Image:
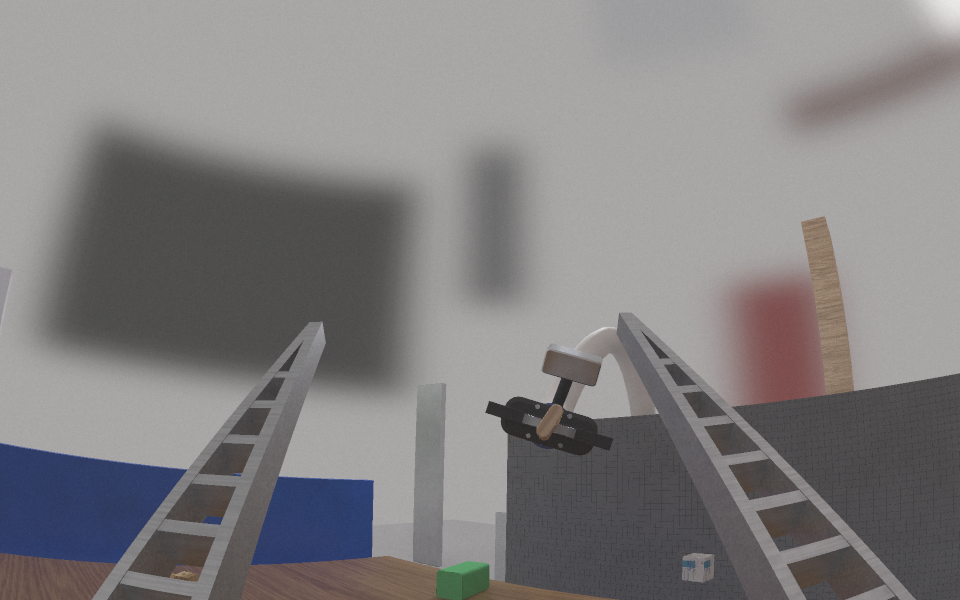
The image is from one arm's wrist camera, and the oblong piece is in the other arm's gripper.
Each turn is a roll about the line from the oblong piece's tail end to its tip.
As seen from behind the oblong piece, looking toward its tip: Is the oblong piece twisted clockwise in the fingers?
no

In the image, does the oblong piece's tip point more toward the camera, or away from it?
toward
